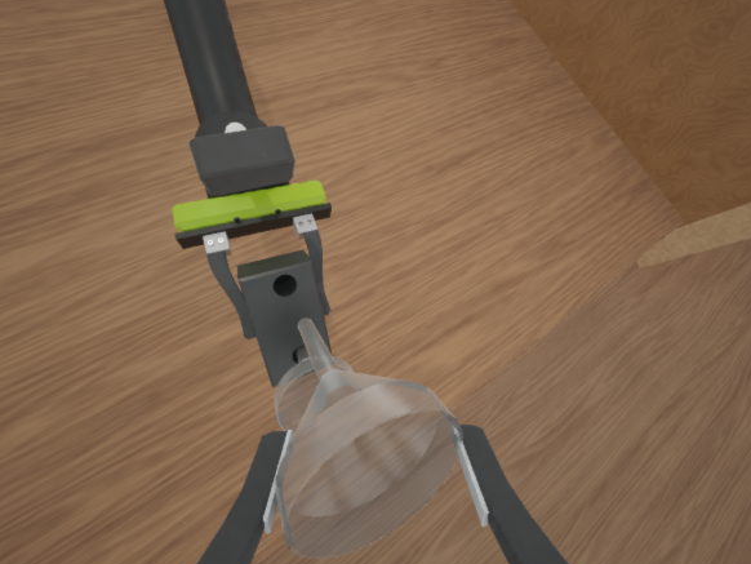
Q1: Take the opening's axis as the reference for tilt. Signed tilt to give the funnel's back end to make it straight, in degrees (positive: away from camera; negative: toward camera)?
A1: -6°
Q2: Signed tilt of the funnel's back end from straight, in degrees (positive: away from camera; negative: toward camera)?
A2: +6°
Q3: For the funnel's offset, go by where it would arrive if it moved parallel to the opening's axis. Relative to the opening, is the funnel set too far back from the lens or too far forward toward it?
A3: Too far forward toward the lens, 4.8 mm.
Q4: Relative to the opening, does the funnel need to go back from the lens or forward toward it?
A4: Back from the lens, 4.8 mm.
